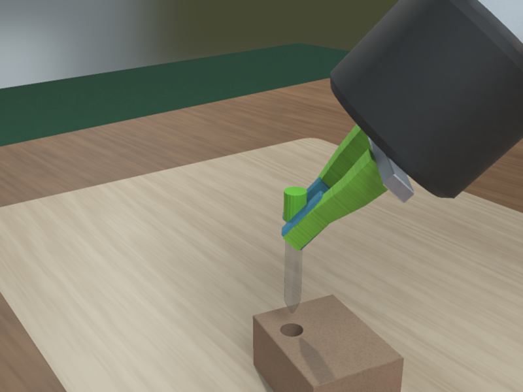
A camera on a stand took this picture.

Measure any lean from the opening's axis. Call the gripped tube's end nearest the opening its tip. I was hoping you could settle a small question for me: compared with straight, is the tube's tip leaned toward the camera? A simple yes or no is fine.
No
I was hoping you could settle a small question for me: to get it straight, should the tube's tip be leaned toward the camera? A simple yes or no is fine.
Yes
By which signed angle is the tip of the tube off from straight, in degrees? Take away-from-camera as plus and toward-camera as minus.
+2°
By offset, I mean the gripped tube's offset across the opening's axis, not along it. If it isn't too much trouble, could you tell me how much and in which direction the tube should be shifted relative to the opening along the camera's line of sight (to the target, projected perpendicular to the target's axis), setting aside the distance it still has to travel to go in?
4.0 mm toward the camera
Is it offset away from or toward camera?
Away
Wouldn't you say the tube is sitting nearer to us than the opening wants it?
No
